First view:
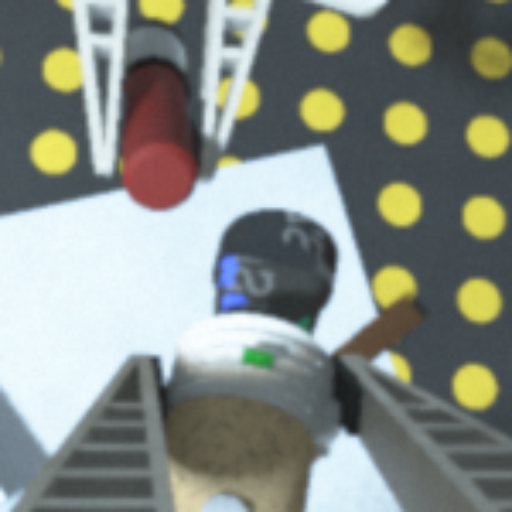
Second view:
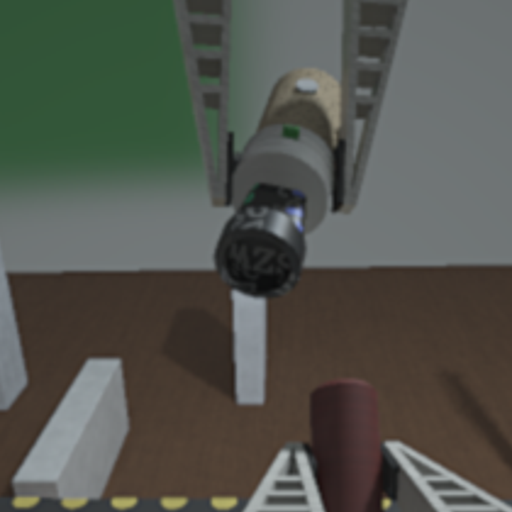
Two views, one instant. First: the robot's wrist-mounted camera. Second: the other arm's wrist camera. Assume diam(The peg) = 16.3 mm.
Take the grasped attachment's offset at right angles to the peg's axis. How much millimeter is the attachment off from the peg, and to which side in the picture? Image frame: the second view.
20.3 mm to the left

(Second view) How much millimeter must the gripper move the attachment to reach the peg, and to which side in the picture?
20.3 mm to the right

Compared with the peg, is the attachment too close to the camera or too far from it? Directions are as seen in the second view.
Too close

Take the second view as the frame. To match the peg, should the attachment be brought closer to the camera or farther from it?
Farther

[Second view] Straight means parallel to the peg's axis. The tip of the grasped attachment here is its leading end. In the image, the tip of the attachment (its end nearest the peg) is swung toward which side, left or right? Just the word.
left

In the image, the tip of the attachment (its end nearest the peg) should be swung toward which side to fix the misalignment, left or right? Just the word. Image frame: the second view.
right

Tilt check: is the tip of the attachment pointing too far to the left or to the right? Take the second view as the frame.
left

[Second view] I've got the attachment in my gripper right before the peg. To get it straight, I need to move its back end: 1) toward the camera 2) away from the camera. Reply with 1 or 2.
1

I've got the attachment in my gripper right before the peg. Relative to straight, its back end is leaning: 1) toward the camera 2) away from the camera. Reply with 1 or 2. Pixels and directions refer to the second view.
2

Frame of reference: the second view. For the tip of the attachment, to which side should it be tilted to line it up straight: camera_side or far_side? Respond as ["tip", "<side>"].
["tip", "far_side"]
